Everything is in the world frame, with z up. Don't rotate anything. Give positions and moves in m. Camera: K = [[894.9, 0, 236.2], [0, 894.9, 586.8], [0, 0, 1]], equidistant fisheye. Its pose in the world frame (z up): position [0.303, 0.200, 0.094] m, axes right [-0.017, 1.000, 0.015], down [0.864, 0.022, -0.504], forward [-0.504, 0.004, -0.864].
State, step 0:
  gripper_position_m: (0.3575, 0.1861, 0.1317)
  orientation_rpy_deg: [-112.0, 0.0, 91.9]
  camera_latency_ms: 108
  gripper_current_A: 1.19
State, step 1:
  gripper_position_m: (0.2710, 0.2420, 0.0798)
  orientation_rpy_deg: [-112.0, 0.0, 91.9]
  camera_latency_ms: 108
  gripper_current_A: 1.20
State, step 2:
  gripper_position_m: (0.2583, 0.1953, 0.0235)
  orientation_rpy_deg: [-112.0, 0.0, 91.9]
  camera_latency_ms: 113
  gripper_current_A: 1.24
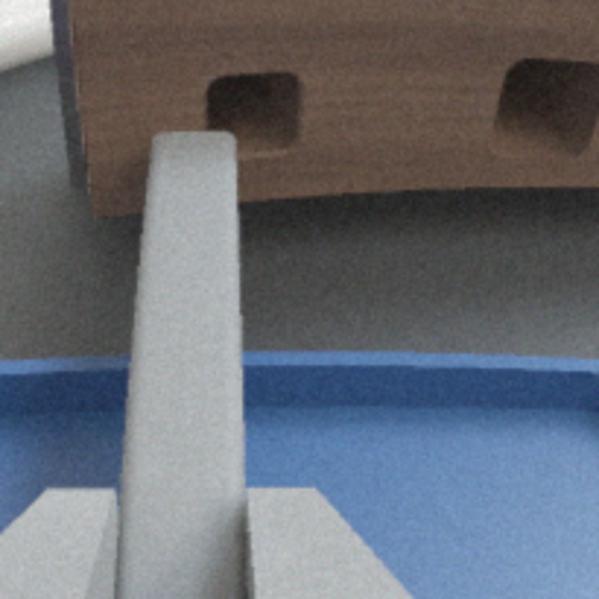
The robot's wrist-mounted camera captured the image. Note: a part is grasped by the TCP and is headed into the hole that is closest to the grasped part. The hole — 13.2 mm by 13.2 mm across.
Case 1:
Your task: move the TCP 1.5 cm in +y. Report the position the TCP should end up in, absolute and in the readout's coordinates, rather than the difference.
(0.2583, 0.2103, 0.0235)
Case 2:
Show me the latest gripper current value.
1.24 A
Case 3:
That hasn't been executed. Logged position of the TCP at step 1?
(0.2710, 0.2420, 0.0798)
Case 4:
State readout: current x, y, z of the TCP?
(0.2583, 0.1953, 0.0235)
